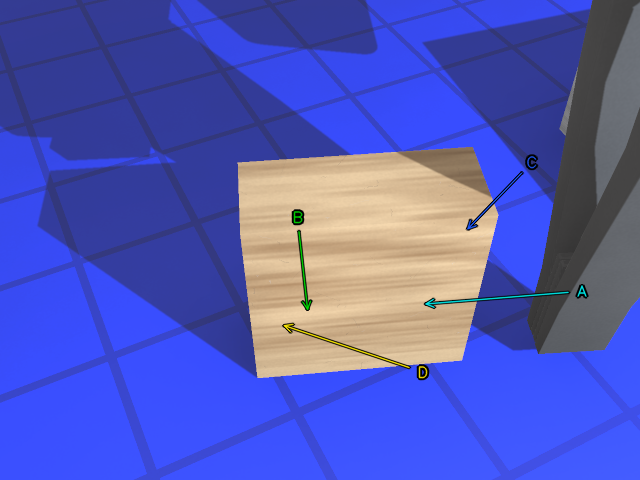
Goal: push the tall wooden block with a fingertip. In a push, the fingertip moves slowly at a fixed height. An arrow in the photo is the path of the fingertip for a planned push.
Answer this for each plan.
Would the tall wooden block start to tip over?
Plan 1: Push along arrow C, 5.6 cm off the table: No.
